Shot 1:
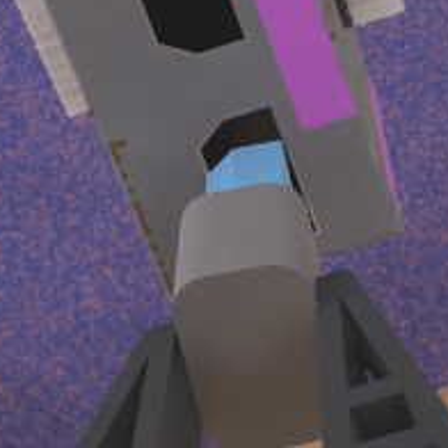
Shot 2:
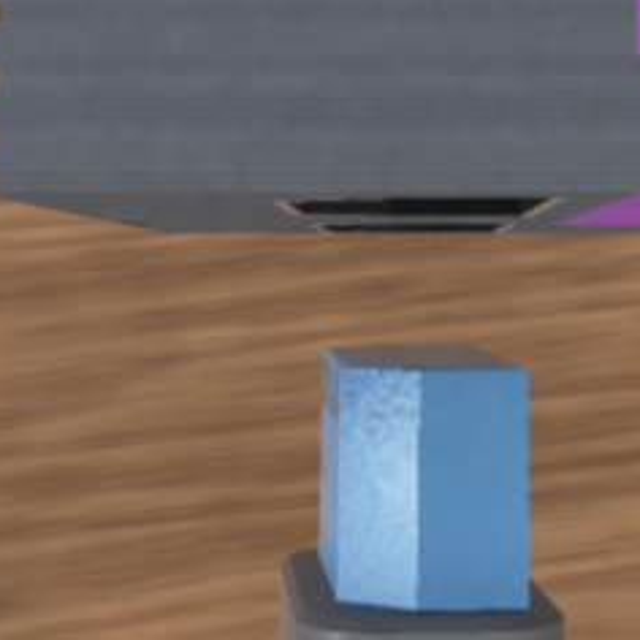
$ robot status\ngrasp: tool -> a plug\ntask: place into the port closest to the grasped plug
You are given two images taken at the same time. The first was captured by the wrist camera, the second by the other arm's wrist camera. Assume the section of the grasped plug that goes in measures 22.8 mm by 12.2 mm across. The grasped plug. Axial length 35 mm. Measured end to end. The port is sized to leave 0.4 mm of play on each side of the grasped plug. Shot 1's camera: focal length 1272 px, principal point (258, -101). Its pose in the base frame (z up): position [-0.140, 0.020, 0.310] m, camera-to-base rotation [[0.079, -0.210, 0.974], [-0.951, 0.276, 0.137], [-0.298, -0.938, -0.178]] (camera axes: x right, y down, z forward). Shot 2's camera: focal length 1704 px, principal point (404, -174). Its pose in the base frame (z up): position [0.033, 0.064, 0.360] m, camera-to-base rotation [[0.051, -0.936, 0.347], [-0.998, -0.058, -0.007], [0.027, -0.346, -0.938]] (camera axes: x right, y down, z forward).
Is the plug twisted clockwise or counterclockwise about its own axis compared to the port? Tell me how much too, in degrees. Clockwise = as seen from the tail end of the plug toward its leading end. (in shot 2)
clockwise, 7°
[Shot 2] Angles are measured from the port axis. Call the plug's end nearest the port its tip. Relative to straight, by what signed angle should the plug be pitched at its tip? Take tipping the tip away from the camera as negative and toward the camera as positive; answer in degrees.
-2°
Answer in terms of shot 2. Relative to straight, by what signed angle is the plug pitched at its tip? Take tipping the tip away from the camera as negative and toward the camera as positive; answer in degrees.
+2°
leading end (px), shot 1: (257, 211)
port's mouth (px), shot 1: (255, 181)
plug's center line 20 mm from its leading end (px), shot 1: (257, 290)
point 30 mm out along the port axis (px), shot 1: (254, 289)
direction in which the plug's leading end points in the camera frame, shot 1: [0.00, -0.31, 0.95]
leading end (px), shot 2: (415, 355)
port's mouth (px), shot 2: (411, 227)
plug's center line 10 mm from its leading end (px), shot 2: (413, 500)
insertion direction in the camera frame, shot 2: [0.00, -0.97, 0.26]
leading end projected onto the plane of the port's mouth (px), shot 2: (414, 228)
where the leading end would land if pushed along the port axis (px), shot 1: (257, 182)
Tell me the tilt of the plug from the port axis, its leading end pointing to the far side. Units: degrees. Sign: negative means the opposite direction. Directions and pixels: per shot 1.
-2
